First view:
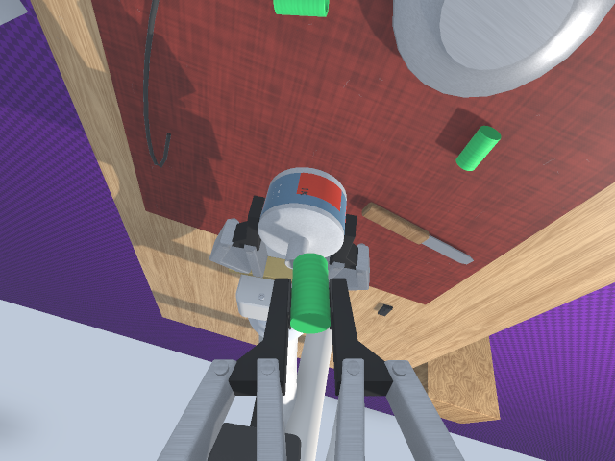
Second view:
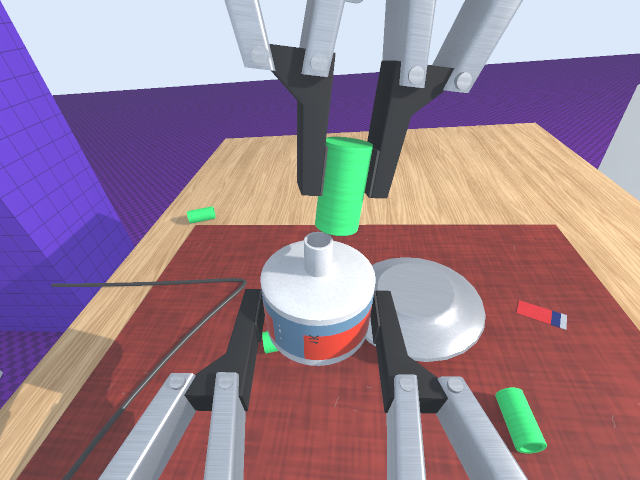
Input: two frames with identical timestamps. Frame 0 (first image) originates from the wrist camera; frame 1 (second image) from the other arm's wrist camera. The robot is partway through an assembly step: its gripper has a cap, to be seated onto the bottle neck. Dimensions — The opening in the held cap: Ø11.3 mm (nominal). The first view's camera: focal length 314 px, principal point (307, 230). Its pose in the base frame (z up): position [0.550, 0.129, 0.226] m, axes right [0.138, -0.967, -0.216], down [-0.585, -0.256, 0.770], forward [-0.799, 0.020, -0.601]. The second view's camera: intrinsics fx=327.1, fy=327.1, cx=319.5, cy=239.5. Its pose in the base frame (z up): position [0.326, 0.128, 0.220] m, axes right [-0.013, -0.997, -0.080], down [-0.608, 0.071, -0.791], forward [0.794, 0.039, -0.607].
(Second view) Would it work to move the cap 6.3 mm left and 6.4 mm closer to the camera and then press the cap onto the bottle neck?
Not yet. Swing the cap's back end 5 deg left and 10 deg closer to the camera, pivoting on its leading end. Then make that move, and guide it straight on.
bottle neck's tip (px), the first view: (295, 264)
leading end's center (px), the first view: (310, 263)
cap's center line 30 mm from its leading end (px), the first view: (310, 322)
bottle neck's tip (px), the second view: (318, 240)
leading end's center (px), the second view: (336, 226)
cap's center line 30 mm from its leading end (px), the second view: (348, 143)
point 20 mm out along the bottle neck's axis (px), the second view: (318, 190)
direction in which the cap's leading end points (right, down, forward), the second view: [-0.11, 0.88, 0.47]
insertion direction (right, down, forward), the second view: [-0.01, 0.79, 0.62]
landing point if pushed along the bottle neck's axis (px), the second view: (336, 229)
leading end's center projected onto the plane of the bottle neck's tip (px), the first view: (310, 260)
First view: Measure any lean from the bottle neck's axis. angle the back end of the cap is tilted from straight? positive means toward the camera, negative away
+10°
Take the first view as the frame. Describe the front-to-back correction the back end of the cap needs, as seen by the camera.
Leaning away from the camera
